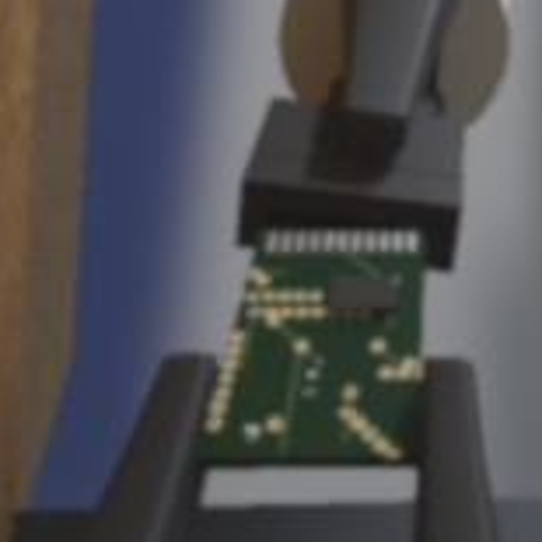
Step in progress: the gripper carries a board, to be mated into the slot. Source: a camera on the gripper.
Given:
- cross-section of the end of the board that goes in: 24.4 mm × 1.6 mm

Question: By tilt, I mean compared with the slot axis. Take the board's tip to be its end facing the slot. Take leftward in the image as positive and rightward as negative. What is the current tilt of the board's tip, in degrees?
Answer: 2°

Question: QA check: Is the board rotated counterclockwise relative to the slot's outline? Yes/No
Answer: Yes

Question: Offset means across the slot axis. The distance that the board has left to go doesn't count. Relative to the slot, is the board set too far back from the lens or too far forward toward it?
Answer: Too far forward toward the lens, 6 mm.

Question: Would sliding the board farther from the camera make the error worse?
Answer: No

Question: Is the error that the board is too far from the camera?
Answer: No
